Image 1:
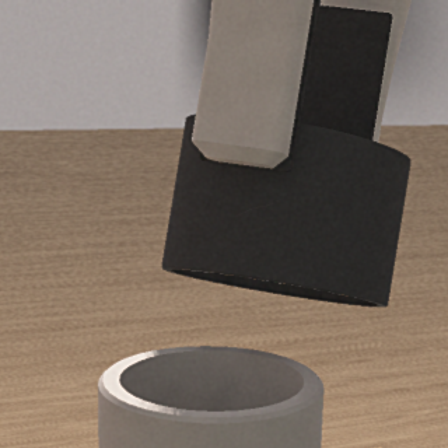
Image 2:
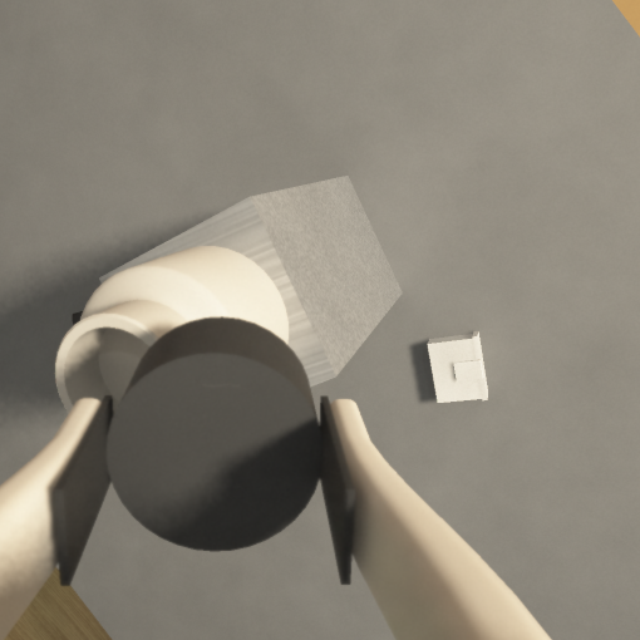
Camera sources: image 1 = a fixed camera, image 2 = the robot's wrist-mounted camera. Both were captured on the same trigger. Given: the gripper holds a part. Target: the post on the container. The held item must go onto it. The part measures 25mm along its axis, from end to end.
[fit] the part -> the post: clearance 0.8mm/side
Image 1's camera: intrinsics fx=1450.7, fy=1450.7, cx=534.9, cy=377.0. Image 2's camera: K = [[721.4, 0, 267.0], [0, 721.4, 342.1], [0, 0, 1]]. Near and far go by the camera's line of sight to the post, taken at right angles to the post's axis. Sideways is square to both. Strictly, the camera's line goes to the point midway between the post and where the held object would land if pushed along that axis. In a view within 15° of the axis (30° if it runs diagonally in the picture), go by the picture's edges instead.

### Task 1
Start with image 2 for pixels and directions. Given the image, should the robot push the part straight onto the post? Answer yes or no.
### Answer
No. Tilt the part's tail end 13° toward the top of the picture and 16° further from the camera, pivoting on its leading end. Shift the part 16.8 mm toward the top of the picture and 23.4 mm further from the camera. Then slide it straight on.
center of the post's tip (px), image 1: (212, 379)
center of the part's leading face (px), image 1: (275, 288)
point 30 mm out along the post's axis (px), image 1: (216, 180)
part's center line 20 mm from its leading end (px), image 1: (295, 170)
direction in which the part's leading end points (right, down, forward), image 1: [-0.16, 0.99, -0.02]
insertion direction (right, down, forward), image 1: [-0.09, 0.94, 0.32]
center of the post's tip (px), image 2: (114, 384)
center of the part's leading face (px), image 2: (221, 404)
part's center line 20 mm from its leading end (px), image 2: (216, 444)
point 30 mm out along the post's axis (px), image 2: (32, 433)
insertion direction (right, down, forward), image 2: [0.33, -0.26, 0.91]
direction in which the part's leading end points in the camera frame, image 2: [-0.02, -0.28, 0.96]
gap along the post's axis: 6.6 mm
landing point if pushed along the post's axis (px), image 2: (232, 394)
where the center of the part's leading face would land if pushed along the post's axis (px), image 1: (274, 326)
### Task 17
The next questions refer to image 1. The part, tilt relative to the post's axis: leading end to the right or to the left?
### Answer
left
